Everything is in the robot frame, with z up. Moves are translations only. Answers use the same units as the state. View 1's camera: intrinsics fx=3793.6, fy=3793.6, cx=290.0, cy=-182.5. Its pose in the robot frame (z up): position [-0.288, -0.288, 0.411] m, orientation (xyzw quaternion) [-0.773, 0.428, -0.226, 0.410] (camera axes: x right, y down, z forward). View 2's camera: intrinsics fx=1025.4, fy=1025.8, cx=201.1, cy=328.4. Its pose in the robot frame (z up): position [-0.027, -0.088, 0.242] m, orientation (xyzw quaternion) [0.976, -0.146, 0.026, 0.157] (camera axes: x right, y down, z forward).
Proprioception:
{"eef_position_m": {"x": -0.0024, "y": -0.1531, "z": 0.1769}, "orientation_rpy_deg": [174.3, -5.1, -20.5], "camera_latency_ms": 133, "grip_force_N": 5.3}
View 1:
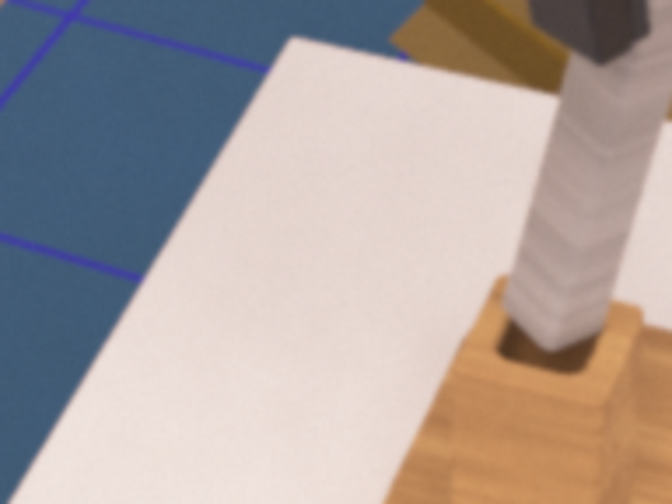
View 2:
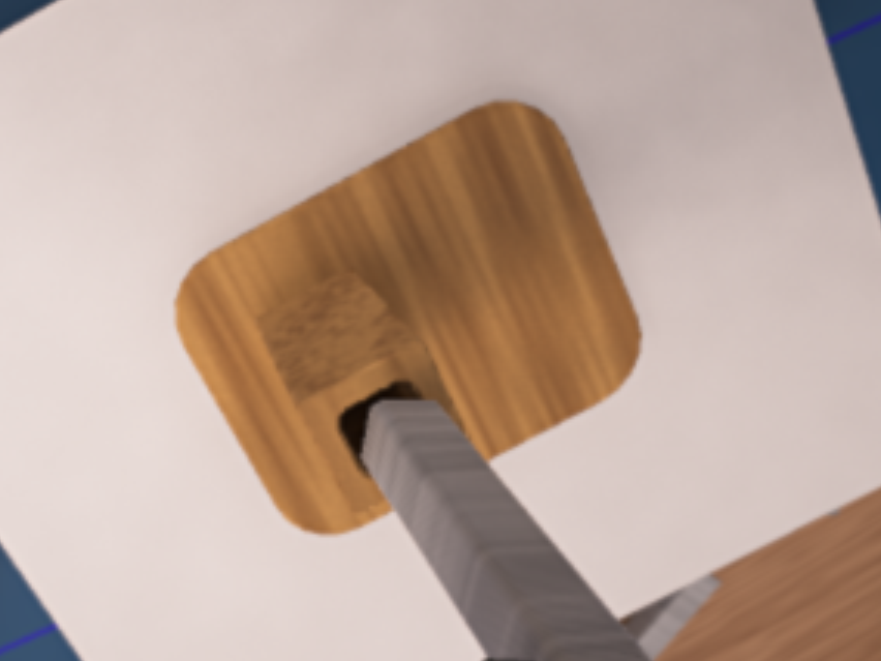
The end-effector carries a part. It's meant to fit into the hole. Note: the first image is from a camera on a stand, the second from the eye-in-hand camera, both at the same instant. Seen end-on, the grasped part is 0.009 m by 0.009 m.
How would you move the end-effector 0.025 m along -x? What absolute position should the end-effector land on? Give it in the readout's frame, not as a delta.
{"x": -0.0274, "y": -0.1531, "z": 0.1769}

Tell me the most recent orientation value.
[174.3, -5.1, -20.5]

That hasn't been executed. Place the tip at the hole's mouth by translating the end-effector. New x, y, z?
{"x": -0.0034, "y": -0.1534, "z": 0.1748}
